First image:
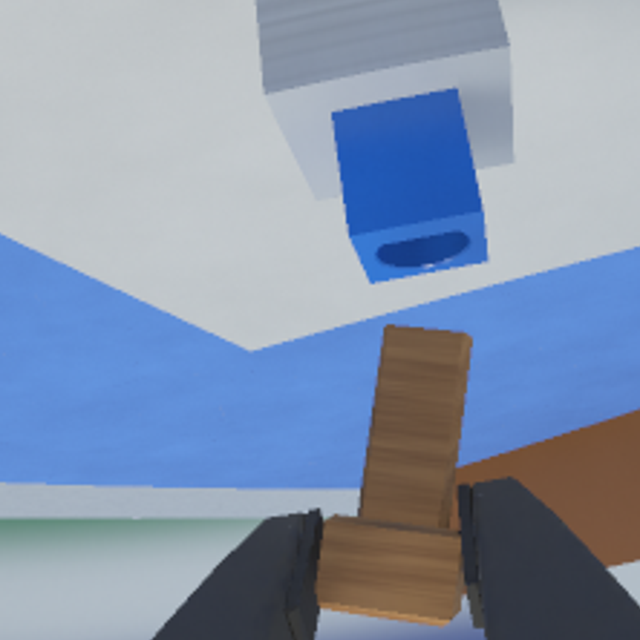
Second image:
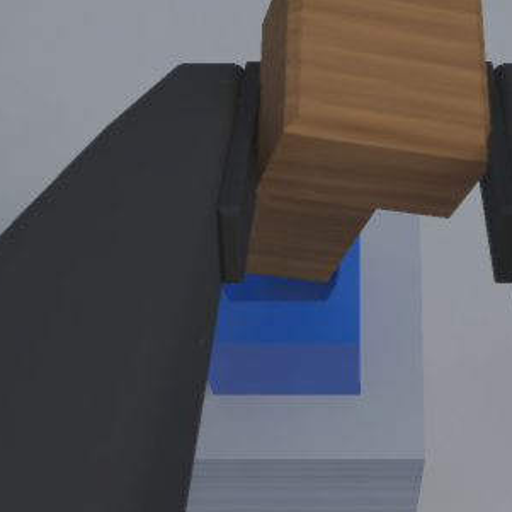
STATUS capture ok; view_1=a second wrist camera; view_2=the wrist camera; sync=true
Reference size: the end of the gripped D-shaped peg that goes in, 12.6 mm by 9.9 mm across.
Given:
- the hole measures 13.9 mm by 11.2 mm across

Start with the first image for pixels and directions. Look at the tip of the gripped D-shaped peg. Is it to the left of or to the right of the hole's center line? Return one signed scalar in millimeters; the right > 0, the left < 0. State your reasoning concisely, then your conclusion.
Tip at (428,334), hole at (423,249)
Gap along the axis ≈ 14.4 mm
Pushed straight in, it lands at (412,242)
Its miss has a component of 9.1 px to the left
Scale that way ≈ 6.79 px/mm
Offset = 9.1 / 6.79 = 1.3 mm
Answer: -1.3

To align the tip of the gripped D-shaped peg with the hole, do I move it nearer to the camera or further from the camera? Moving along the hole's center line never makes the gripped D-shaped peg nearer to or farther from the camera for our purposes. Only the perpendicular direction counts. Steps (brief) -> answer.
The first image: tip at (428,334), hole at (423,249)
The second image: tip at (281,245), hole at (279,265)
Let g be the gap along the axis, d the offset away from the first image's camera, and s the offset to the right in the first image
s ≈ -1.3 mm
In the first image it looks 11.9 mm out along the axis: 0.92 g + 0.4 d = 11.9
In the second image it looks 2.0 mm out along the axis: 0.37 g + 0.9 d + 0.21 s = 2.0
Solving: g = 14.4 mm, d = -3.4 mm
Answer: Further

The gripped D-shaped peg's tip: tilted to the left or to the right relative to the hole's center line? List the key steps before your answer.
Tip at (428,334)
30 mm back along its center line: (399,548)
If it were straight, that would be at (464,546)
The difference has a component of 65.0 px to the left
At about 7.46 px/mm, that's 65.0 / 7.46 = 8.7 mm
Its back end leans asin(8.7 / 30) = 17° that way, so its tip points to the right
Answer: Right

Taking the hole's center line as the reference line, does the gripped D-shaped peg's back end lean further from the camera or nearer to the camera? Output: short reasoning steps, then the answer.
If it were straight, the gripped D-shaped peg would be seen about 72° from end-on
It's seen about 76° from end-on
Its back end leans 76 - 72 = 4° further from the camera, so its tip points nearer to the camera
Answer: Further
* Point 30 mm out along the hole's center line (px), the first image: (457,445)
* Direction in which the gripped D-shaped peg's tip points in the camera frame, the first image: [0.13, -0.97, 0.20]
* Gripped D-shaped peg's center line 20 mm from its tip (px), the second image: (330,158)
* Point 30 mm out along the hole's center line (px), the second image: (260,152)
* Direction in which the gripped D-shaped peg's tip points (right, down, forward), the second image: [-0.29, 0.52, 0.80]
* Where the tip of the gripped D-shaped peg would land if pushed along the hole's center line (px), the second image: (288,293)

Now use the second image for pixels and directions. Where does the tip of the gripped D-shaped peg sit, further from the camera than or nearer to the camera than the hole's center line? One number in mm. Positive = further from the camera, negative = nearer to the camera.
-3.7

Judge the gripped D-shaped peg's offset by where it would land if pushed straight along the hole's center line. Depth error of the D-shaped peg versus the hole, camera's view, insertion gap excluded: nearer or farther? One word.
nearer

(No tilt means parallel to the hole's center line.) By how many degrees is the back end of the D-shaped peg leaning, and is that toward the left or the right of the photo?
17°, toward the right.

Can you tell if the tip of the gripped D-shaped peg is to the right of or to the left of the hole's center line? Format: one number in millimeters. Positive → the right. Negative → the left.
0.5
